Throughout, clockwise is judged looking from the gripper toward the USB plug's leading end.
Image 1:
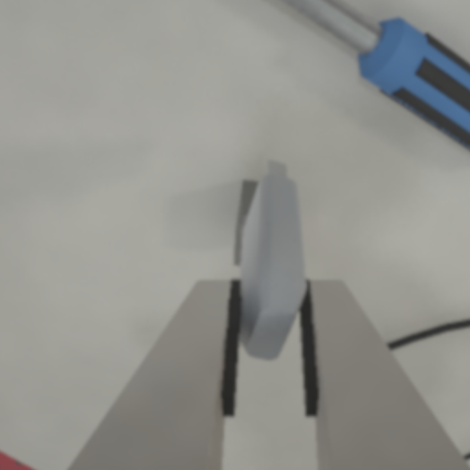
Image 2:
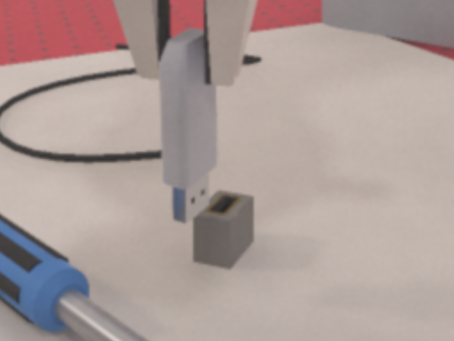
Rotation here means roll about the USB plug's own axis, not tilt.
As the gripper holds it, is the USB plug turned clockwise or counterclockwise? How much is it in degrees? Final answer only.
clockwise, 16.6°
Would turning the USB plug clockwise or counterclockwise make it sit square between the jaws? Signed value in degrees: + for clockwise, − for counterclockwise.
-16.6
